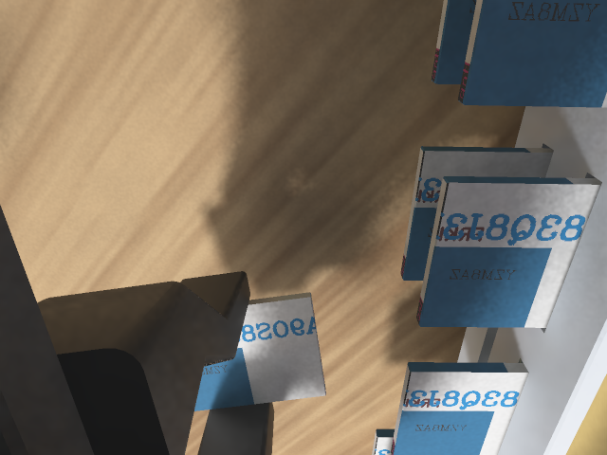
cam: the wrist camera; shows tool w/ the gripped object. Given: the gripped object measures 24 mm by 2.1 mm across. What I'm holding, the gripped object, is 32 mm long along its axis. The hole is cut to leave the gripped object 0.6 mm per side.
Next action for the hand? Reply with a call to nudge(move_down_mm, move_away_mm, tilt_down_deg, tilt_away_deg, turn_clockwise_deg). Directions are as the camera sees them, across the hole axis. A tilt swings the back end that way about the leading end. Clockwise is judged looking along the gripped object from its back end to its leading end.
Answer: nudge(3.7, -2.2, -7, -6, 11)
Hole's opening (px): (481, 364)
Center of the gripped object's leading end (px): (318, 345)
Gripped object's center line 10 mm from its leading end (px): (271, 351)
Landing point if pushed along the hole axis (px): (475, 346)
